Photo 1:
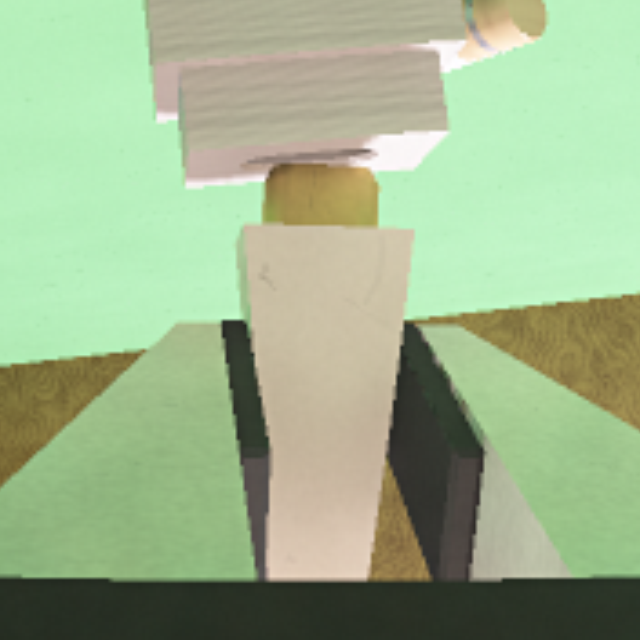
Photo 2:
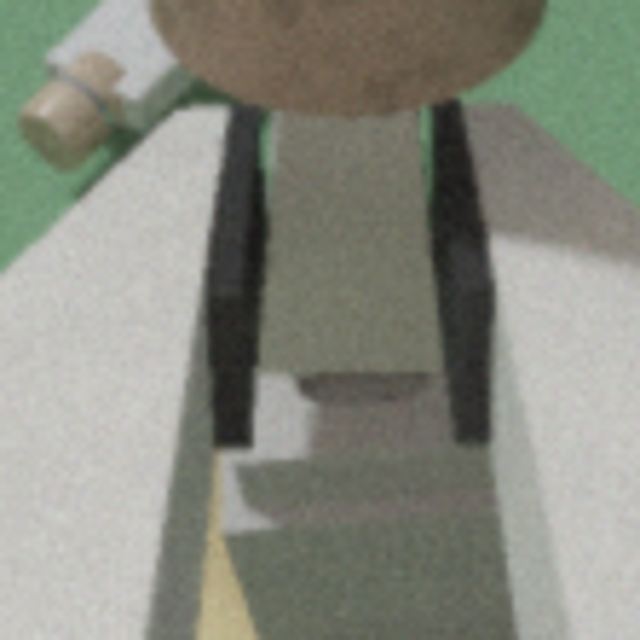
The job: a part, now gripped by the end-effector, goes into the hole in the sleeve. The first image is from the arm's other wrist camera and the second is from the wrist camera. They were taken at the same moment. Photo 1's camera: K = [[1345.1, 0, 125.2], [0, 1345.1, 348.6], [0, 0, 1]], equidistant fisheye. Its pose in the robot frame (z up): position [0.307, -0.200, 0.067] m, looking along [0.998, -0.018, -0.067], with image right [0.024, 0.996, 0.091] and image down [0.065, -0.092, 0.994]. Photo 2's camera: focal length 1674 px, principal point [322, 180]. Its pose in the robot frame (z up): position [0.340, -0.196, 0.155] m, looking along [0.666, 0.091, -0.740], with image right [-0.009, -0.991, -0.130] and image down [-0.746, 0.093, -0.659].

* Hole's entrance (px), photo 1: [309, 160]
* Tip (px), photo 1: [321, 168]
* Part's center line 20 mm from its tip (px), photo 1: [318, 402]
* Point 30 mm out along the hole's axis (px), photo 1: [345, 514]
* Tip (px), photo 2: [348, 353]
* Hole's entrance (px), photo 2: [362, 368]
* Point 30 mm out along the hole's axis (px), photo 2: [312, 108]
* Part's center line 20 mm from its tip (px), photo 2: [347, 184]
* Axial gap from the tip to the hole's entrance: 0.6 mm
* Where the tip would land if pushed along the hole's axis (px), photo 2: [349, 357]
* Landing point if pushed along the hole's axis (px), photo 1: [320, 162]
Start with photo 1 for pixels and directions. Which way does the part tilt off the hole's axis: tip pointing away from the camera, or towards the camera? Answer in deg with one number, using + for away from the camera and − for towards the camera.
0.0
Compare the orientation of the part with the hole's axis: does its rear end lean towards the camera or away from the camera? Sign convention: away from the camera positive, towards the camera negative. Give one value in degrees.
0.0
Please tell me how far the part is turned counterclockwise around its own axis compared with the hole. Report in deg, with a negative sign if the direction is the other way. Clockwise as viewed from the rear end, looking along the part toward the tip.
0.0
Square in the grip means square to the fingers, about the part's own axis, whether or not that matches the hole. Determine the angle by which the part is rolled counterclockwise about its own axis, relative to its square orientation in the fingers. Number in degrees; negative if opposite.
0.0
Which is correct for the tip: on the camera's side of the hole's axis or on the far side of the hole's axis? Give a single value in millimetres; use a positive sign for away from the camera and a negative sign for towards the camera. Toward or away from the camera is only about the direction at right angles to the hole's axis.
1.3
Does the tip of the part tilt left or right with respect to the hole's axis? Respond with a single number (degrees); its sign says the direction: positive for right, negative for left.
6.8
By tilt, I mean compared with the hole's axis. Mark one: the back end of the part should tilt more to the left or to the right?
right
